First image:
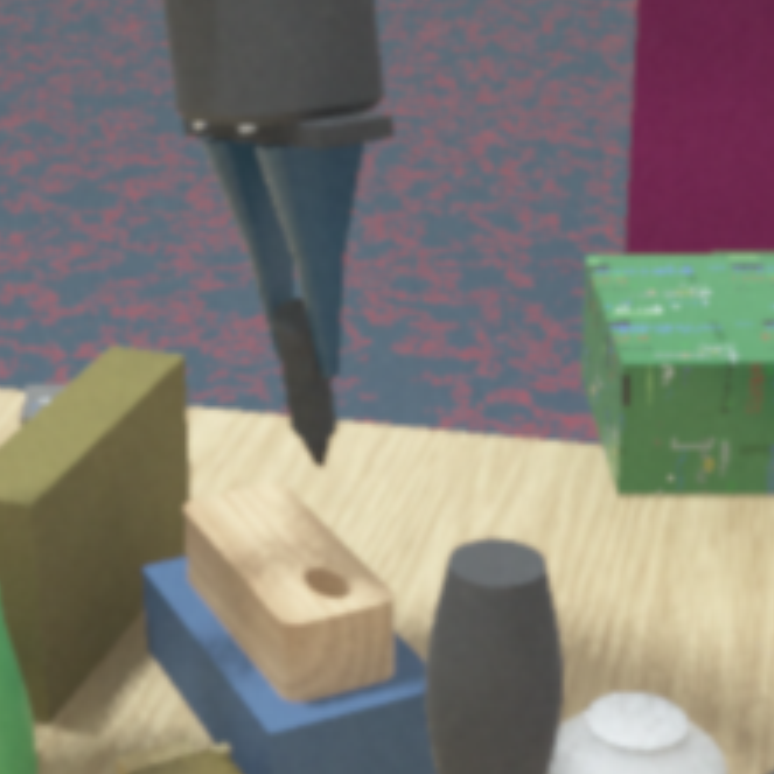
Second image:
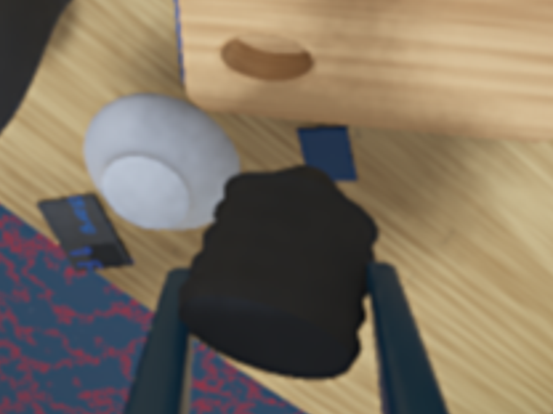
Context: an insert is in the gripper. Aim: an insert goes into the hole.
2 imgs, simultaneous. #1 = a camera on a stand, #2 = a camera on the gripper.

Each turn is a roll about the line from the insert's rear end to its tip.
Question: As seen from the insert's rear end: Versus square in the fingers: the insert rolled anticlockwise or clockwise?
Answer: clockwise

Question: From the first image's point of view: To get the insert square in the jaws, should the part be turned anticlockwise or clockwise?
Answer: anticlockwise

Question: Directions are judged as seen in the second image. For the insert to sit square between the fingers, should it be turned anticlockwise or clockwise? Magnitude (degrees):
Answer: 18 deg anticlockwise

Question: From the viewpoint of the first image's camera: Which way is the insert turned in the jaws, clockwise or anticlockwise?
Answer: clockwise
